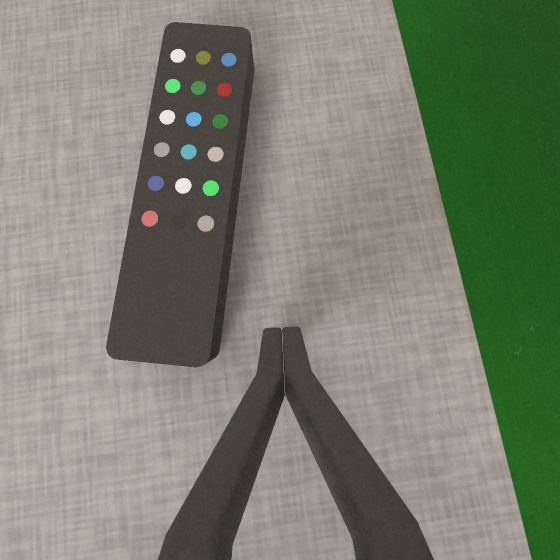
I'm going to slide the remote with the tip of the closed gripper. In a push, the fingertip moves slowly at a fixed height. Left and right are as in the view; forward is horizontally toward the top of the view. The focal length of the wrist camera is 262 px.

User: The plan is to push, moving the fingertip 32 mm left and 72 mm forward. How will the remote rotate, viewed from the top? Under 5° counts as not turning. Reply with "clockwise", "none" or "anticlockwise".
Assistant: none
